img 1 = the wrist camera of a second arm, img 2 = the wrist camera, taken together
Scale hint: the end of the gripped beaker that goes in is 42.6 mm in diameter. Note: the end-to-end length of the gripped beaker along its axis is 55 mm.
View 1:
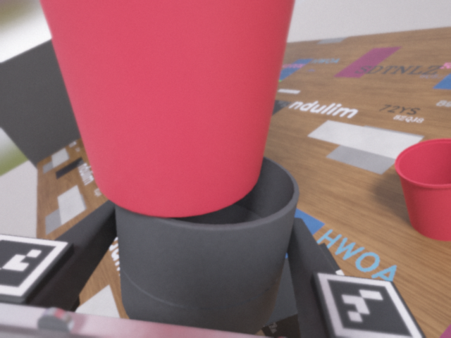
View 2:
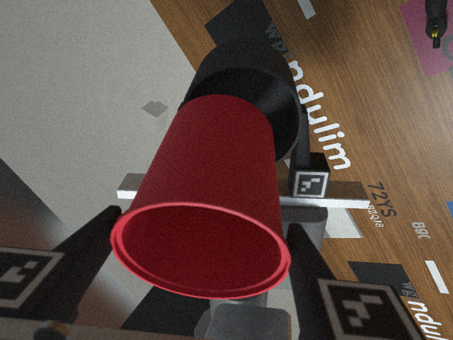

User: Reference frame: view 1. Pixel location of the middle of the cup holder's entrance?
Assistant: (208, 174)
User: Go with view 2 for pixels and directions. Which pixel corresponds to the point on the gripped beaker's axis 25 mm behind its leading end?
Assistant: (213, 183)
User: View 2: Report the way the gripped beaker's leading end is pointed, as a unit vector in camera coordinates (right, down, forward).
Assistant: [0.10, -0.70, 0.71]
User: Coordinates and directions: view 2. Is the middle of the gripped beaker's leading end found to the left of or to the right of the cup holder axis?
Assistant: left
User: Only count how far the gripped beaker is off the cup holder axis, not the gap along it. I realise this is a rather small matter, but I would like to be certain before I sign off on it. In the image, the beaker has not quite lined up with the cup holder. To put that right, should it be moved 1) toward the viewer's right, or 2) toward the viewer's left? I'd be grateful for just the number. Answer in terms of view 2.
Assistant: 1
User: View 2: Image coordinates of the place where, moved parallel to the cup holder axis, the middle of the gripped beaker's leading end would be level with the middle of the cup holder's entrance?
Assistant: (222, 133)
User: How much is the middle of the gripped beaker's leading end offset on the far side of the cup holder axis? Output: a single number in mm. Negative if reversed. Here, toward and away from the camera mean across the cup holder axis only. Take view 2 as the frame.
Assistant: 5.2
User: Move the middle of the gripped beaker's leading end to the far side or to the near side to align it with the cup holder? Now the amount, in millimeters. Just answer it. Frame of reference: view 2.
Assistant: near side, 5.2 mm
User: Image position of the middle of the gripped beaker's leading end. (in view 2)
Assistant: (221, 139)
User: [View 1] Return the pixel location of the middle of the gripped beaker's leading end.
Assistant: (179, 162)
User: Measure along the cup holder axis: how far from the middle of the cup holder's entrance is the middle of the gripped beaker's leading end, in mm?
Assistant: 4.9 mm
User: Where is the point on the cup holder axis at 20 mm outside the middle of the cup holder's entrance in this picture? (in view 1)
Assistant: (214, 105)
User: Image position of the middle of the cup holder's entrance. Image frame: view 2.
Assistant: (240, 125)
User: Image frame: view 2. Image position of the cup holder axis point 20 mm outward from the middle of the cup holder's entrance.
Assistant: (238, 150)
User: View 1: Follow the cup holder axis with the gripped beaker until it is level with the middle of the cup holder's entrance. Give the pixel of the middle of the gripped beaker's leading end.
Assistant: (179, 178)
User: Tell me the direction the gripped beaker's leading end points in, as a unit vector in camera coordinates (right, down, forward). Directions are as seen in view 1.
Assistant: [-0.05, 0.83, 0.56]
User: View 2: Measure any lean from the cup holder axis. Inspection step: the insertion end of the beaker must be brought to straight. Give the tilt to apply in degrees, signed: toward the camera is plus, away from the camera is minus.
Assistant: -9°
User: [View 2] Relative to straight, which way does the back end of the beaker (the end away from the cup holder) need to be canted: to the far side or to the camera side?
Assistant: Camera side
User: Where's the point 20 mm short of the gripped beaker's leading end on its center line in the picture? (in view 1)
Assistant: (177, 89)
